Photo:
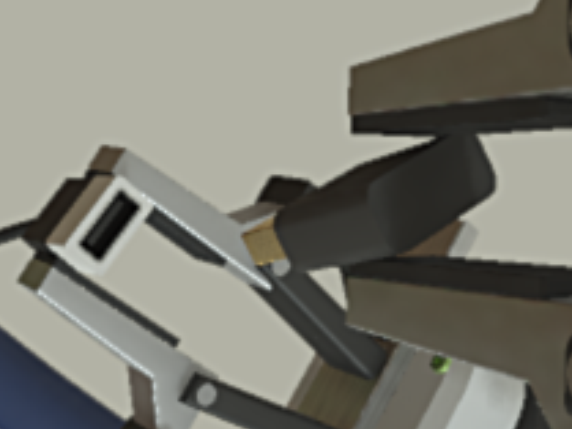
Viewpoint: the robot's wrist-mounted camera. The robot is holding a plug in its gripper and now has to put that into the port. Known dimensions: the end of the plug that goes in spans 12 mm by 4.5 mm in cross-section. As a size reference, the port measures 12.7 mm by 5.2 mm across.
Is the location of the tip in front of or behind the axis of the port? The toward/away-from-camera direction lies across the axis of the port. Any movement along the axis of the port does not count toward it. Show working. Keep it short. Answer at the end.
Tip at (282, 230), port at (109, 225)
Gap along the axis ≈ 58.9 mm
Pushed straight in, it lands at (129, 219)
Its miss has a component of 18.6 px away from the viewer
Scale that way ≈ 5.29 px/mm
Offset = 18.6 / 5.29 = 3.5 mm
Answer: Behind
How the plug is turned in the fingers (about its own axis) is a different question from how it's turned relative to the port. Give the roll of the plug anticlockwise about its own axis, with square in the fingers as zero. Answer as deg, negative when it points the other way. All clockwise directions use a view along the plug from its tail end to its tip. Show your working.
Across its tip, its midline runs from (274, 214) to (289, 245)
Square in the fingers, that would run from (280, 212) to (283, 247)
So it's rolled about 25° anticlockwise
Answer: +25
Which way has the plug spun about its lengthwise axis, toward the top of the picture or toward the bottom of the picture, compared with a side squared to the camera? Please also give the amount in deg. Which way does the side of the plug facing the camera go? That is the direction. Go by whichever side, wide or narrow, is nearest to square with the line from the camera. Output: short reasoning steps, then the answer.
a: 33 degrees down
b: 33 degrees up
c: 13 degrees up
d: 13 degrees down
Across its tip, its midline runs from (274, 214) to (289, 245)
Square to the camera, that would run from (277, 213) to (286, 247)
So it's rolled about 13° toward the bottom of the picture
Answer: d
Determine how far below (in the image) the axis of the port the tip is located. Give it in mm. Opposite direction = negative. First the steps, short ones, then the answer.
Tip at (282, 230), port at (109, 225)
Gap along the axis ≈ 58.9 mm
Pushed straight in, it lands at (129, 219)
Its miss has a component of 7.7 px toward the top of the picture
Scale that way ≈ 5.64 px/mm
Offset = 7.7 / 5.64 = 1.4 mm
Answer: -1.4
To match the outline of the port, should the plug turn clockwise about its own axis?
No
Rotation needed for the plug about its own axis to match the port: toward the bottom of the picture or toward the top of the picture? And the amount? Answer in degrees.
Down, 26 degrees
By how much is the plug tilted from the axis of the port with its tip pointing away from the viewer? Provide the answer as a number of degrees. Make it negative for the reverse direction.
-3
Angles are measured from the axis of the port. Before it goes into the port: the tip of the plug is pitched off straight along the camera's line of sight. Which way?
Toward the lens
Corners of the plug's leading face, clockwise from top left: (239, 234), (308, 195), (323, 225), (255, 266)
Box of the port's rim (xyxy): [77, 188, 141, 262]
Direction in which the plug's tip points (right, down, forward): [-0.60, 0.18, 0.78]
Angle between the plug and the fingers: 11 degrees
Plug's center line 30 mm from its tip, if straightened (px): (415, 238)
